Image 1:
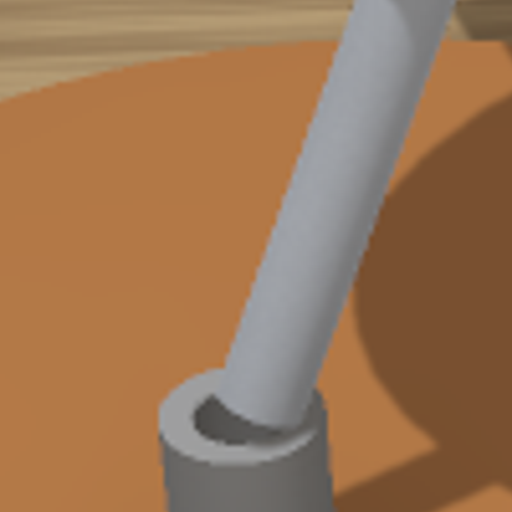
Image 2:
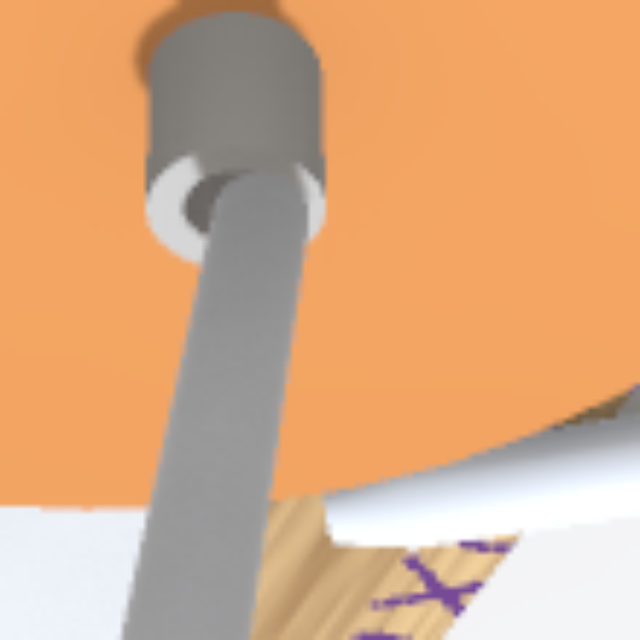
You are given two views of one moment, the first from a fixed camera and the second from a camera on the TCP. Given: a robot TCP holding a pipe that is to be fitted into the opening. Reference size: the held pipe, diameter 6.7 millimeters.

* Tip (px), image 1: x=259, y=405
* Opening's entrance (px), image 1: x=241, y=413
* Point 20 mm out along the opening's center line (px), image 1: x=219, y=184
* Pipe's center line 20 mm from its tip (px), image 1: x=348, y=159
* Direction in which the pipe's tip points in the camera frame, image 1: [-0.34, 0.86, 0.39]
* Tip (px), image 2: x=261, y=218
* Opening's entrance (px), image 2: x=235, y=209
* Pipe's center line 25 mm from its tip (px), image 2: x=233, y=375
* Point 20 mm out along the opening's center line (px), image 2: x=237, y=440
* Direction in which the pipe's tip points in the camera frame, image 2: [0.08, -0.54, 0.84]
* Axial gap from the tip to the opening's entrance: 1.6 mm
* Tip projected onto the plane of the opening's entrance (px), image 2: x=260, y=200
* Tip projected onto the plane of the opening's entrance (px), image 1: x=260, y=423

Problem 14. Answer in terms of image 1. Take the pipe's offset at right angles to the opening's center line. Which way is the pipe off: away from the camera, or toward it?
toward

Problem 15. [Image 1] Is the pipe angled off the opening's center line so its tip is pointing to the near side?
Yes

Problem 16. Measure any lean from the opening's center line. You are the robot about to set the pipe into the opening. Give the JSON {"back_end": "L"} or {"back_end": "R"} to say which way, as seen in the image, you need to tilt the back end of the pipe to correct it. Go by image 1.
{"back_end": "L"}

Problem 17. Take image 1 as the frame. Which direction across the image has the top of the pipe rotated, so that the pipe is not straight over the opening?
Right

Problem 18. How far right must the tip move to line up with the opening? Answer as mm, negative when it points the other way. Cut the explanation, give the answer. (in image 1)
-1.3

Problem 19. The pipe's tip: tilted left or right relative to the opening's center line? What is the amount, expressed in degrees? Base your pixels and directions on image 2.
4.3° right
